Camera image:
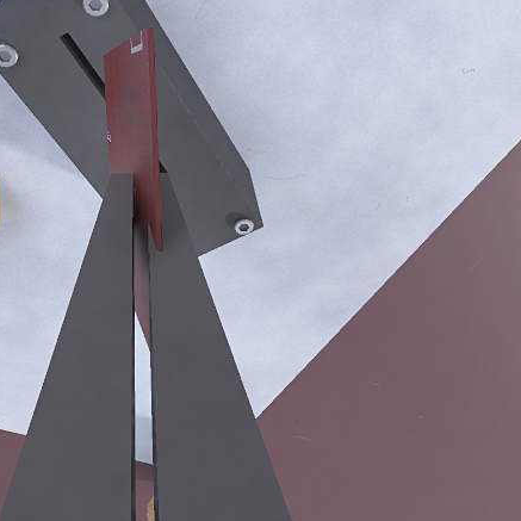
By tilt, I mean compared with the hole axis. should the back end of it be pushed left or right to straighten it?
left
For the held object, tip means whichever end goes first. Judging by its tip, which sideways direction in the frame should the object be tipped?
Right
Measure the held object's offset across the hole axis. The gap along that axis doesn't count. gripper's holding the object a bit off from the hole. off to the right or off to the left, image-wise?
to the left
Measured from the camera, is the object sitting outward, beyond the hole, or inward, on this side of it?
Outward
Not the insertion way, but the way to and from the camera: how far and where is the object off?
0.9 mm too far from the camera
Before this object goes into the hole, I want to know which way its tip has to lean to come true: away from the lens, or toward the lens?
Toward the lens
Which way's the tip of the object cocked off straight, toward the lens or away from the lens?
Away
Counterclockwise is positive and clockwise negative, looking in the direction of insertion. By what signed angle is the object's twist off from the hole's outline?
-31°
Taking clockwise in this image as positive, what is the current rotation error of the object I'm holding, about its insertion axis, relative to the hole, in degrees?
+31°
